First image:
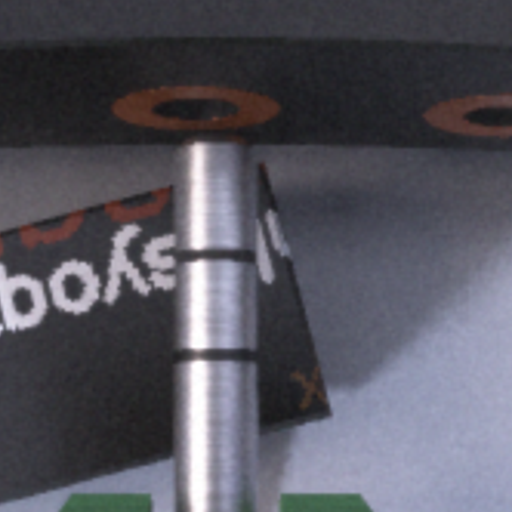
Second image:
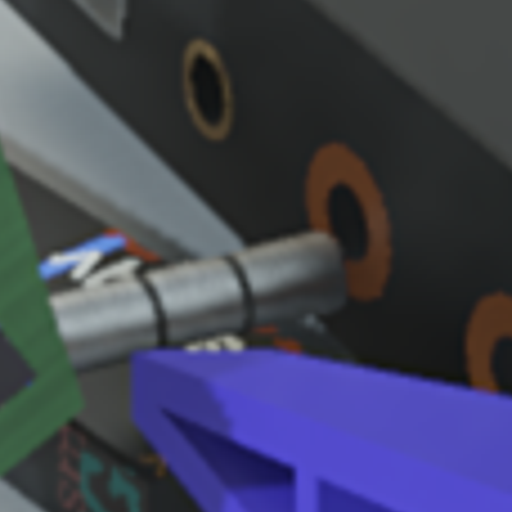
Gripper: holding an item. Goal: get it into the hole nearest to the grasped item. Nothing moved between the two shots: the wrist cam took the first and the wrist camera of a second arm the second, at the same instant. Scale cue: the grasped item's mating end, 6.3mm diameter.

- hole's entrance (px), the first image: [195, 109]
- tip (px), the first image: [215, 140]
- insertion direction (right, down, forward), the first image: [0.00, -1.00, -0.08]
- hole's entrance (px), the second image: [348, 222]
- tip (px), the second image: [336, 268]
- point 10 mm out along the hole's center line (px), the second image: [236, 248]
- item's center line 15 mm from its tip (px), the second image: [166, 310]
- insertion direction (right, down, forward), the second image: [0.94, -0.20, 0.27]
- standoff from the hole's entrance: 1.7 mm
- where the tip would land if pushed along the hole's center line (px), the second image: [355, 264]
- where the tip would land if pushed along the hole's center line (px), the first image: [215, 119]
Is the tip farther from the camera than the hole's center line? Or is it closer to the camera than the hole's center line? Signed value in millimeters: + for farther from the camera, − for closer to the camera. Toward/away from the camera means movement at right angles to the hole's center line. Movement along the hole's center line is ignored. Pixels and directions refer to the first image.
3.1
